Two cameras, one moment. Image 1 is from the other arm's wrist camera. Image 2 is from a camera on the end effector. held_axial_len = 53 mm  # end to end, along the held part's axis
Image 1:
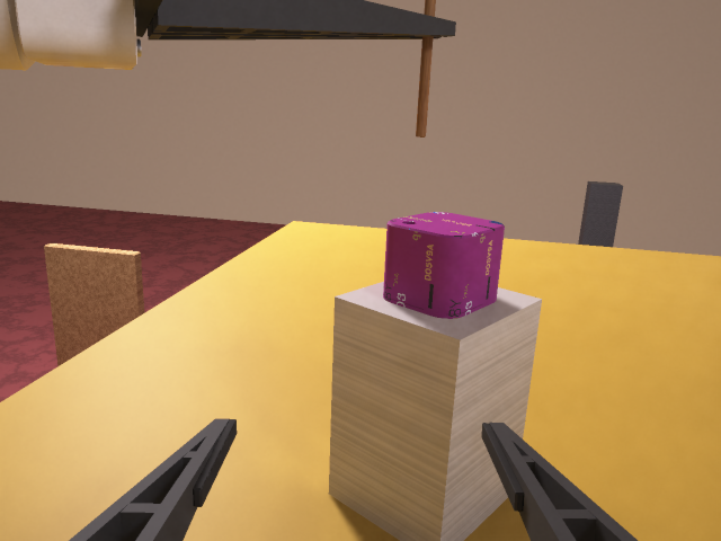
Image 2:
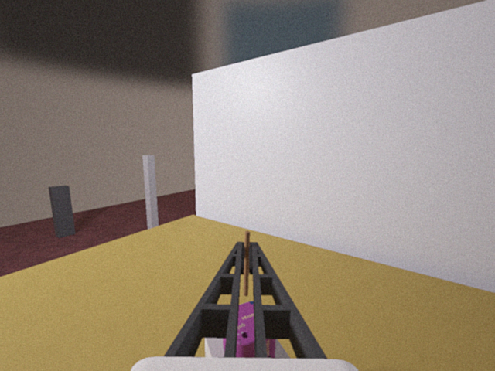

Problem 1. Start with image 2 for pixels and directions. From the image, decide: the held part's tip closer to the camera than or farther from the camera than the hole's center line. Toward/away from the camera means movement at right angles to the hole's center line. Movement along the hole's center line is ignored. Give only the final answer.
farther
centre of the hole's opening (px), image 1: (409, 222)
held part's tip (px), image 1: (420, 136)
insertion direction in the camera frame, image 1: [-0.04, 0.96, 0.28]
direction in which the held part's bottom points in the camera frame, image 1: [-0.04, 0.95, 0.30]
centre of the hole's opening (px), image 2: (245, 335)
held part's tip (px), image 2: (245, 294)
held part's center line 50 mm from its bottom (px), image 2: (247, 235)
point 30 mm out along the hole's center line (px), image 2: (245, 302)
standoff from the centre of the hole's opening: 34.6 mm
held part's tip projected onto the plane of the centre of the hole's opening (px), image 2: (245, 332)
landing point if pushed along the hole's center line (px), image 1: (414, 222)
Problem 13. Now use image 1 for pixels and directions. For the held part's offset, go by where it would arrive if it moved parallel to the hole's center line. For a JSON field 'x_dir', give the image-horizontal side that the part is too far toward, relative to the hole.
right
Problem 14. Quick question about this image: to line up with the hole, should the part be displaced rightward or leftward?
It should be displaced leftward.
